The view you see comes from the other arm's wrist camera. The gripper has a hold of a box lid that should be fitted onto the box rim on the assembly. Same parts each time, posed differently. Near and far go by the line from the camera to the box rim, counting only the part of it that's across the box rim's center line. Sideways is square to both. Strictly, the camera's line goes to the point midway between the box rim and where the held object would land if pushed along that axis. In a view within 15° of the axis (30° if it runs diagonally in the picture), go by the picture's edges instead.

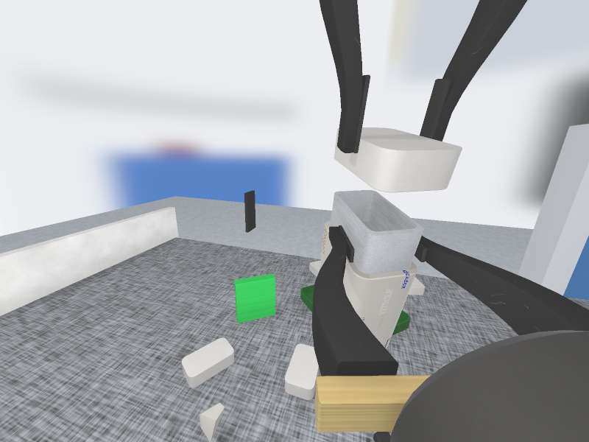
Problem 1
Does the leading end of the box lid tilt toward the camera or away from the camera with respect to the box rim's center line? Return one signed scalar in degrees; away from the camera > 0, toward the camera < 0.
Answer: 0

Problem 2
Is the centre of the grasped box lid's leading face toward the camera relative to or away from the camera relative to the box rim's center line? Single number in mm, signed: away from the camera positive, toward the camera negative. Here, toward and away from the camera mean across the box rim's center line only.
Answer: 0.0
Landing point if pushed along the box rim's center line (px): (372, 208)
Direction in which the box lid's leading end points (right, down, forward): [-0.03, 0.87, 0.49]

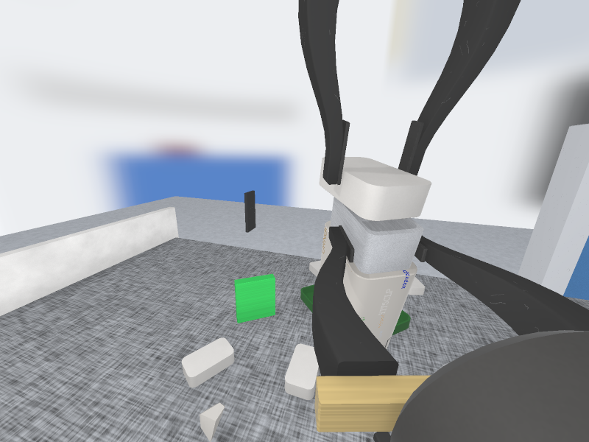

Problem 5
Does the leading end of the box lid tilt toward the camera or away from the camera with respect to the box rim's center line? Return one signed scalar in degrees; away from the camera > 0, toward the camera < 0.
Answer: -3

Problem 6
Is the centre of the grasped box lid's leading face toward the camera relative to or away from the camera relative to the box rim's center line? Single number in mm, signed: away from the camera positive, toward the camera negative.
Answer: 3.8
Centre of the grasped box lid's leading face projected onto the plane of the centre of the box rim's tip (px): (361, 203)
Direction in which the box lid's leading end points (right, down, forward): [-0.06, 0.89, 0.45]

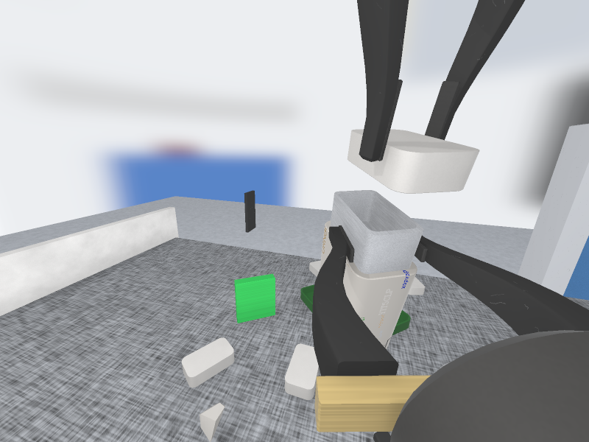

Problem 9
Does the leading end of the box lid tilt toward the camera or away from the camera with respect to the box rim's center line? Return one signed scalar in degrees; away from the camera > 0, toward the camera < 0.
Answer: 0

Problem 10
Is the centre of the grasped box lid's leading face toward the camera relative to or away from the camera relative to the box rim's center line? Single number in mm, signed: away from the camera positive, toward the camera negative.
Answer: 4.9
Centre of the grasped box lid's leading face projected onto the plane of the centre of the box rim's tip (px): (386, 207)
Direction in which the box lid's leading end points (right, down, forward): [-0.02, 0.87, 0.49]

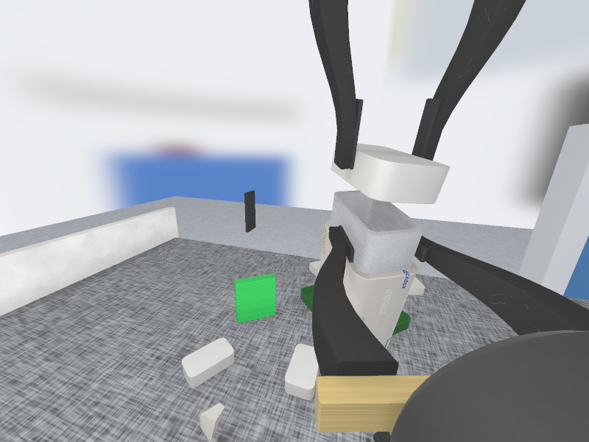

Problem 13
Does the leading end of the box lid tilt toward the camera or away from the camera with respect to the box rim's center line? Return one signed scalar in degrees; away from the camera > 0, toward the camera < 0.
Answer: -6

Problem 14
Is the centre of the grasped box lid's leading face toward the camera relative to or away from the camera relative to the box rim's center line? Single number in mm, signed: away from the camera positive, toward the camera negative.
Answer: 2.6
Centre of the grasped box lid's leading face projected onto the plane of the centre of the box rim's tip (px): (370, 206)
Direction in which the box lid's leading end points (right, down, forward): [-0.12, 0.89, 0.43]

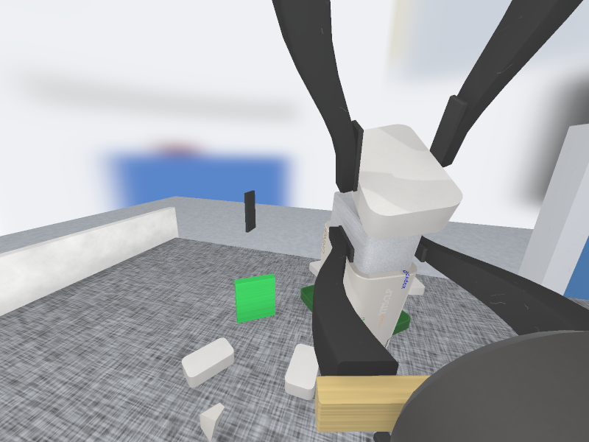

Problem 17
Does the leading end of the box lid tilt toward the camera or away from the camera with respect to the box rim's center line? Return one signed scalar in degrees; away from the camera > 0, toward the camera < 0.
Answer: 24

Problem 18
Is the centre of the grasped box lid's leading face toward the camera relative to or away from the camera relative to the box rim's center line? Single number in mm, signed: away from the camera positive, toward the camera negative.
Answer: -6.9
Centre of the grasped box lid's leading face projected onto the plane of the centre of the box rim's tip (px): (379, 214)
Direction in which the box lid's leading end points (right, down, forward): [0.15, 0.61, 0.78]

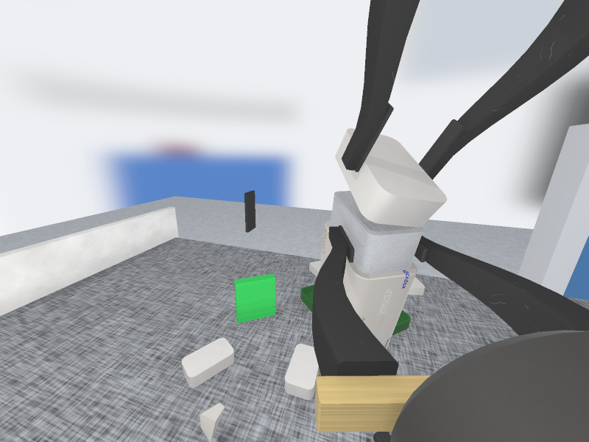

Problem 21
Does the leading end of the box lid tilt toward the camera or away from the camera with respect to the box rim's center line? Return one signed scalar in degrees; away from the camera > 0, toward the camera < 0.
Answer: 10

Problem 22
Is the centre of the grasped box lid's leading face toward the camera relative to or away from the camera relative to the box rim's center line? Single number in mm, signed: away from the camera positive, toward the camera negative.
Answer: 2.1
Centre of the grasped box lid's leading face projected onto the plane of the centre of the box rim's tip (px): (370, 206)
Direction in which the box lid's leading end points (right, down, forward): [-0.26, 0.67, 0.69]

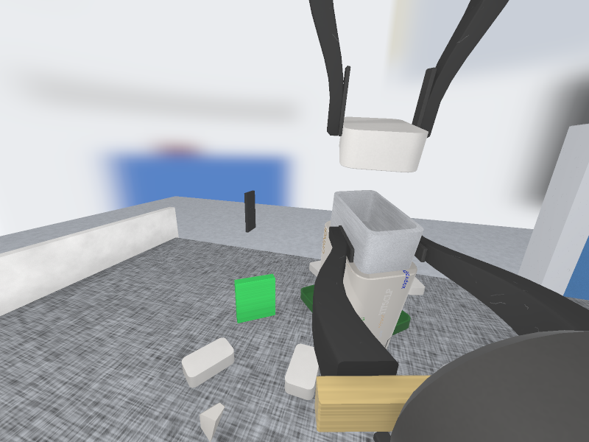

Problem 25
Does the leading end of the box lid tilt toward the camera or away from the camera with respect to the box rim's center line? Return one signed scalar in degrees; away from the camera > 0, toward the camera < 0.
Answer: 0

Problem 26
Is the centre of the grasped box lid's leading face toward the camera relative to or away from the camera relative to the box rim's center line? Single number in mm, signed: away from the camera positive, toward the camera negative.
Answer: 11.7
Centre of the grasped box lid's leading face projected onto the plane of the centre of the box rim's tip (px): (362, 198)
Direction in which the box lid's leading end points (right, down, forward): [-0.03, 0.87, 0.49]

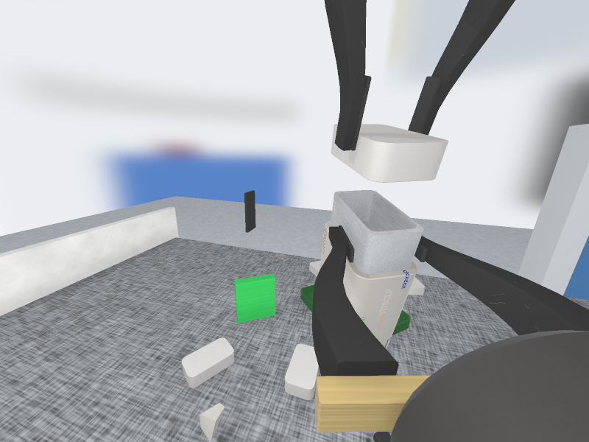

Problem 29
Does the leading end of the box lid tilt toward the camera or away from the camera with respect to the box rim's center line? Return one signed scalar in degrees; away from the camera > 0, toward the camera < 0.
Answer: 0

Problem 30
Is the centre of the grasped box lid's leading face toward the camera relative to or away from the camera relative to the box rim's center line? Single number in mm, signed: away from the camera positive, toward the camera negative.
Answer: 8.6
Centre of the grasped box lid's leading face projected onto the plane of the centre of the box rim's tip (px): (367, 201)
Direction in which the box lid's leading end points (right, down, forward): [-0.03, 0.87, 0.49]
